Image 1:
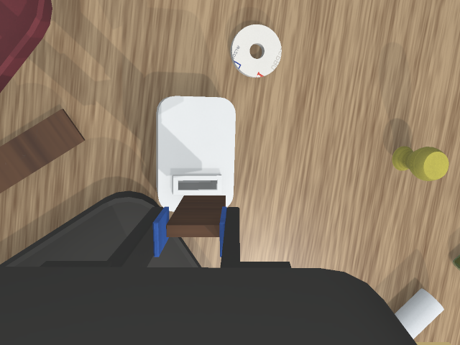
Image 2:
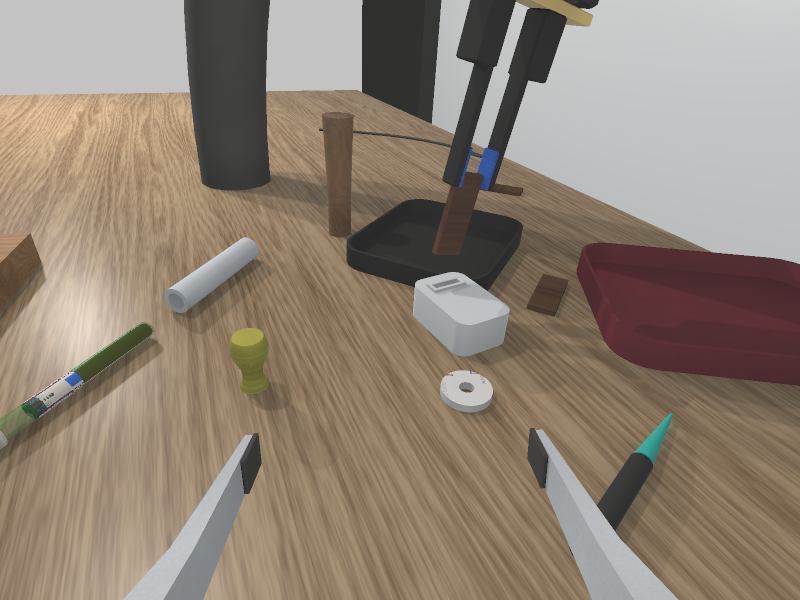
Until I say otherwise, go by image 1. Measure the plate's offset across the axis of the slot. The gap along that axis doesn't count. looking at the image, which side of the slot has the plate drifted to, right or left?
right
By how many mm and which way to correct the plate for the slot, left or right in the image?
0.8 mm left
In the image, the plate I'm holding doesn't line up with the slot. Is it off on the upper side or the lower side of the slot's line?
lower
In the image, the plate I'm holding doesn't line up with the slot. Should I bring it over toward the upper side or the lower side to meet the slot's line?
upper
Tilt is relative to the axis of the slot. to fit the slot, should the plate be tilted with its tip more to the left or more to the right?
left
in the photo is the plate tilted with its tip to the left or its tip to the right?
right
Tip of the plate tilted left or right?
Right
